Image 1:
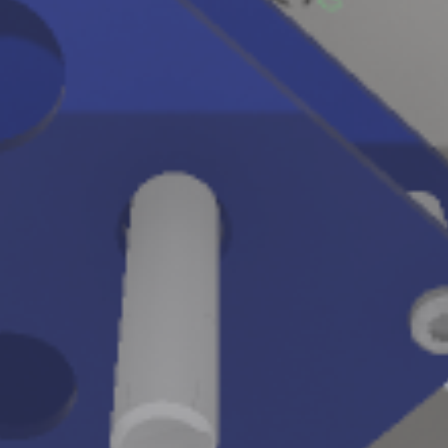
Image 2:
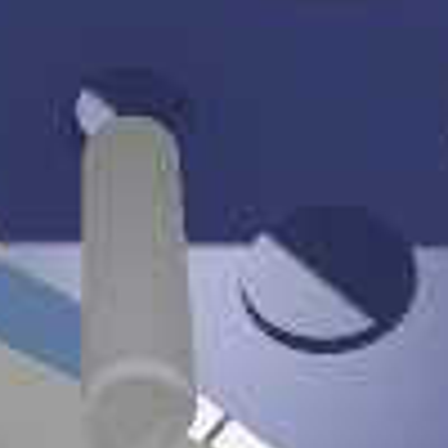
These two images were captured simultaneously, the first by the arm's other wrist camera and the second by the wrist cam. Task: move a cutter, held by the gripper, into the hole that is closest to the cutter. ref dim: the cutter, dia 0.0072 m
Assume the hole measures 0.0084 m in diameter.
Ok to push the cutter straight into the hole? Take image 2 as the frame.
Not yet. Shift the cutter 0.0026 m to the near side. Then push it straight in.
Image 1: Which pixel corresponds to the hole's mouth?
[174, 233]
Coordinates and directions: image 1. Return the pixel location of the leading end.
[174, 206]
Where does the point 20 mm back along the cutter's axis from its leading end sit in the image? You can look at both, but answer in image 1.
[168, 341]
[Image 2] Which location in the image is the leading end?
[130, 152]
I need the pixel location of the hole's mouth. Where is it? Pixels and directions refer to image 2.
[130, 120]
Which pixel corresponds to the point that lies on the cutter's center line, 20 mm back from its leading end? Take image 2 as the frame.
[135, 296]
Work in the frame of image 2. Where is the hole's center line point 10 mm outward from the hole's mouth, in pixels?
[128, 188]
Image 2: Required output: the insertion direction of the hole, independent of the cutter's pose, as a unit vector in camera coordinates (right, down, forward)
[0.00, -0.56, 0.83]
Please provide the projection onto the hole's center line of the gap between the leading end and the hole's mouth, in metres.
0.0003
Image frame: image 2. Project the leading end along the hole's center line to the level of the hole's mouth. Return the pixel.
[130, 151]
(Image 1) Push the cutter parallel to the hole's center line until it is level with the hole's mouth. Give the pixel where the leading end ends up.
[174, 205]
